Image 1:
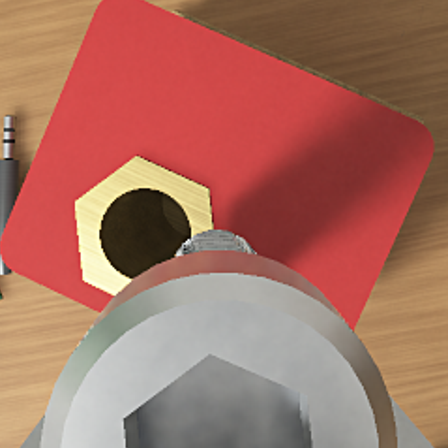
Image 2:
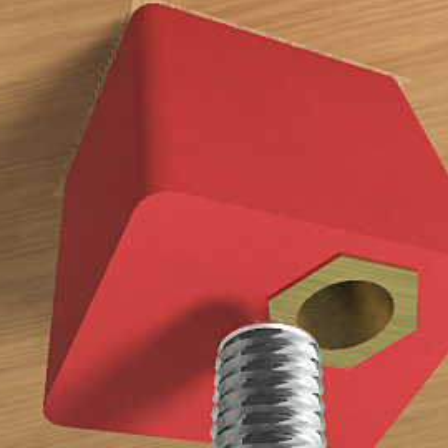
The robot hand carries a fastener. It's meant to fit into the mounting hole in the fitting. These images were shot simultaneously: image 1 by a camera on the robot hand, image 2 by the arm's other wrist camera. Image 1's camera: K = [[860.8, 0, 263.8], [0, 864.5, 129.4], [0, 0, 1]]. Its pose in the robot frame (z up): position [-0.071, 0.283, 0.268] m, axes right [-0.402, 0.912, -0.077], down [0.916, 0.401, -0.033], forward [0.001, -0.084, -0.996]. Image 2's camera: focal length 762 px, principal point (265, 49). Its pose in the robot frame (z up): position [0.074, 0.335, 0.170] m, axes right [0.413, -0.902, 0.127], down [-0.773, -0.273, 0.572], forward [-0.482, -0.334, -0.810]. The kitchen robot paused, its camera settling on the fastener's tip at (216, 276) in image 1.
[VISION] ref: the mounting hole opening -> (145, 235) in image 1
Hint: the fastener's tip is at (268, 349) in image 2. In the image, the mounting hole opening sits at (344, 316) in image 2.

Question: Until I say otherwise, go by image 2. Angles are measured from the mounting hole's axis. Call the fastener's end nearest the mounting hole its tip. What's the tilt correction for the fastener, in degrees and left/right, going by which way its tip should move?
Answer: 10° left
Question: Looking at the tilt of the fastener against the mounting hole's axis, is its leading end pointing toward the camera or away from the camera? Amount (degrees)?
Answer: toward, 2°
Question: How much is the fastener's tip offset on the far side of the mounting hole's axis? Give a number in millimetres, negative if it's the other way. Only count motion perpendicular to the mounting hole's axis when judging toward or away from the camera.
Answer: -10.1
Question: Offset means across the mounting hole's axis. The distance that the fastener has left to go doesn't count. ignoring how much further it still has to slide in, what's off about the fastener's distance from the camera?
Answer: it's too close
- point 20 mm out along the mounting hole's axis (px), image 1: (121, 250)
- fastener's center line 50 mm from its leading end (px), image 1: (217, 322)
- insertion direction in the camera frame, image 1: [0.11, -0.04, 0.99]
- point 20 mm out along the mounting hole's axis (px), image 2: (371, 402)
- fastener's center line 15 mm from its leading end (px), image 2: (268, 427)
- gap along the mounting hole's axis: 10.7 mm
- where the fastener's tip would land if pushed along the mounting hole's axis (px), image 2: (260, 304)
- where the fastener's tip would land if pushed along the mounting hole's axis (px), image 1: (224, 266)
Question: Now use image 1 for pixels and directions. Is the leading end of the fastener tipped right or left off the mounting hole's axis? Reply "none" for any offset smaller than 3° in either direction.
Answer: left
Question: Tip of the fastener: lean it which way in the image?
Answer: Right
